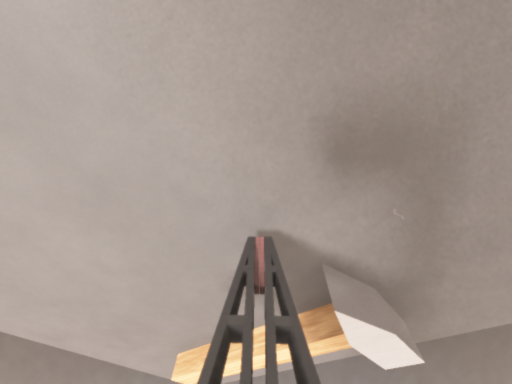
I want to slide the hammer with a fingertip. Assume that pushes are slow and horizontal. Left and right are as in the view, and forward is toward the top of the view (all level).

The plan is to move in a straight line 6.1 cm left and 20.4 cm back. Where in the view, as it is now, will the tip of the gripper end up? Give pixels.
(202, 365)

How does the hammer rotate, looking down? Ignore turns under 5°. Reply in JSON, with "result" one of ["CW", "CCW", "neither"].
{"result": "CCW"}
